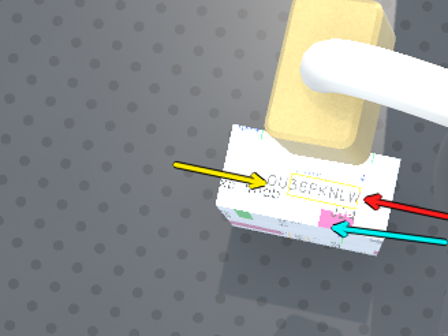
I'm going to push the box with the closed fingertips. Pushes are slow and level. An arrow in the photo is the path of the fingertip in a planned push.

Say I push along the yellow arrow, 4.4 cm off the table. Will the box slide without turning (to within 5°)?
Yes
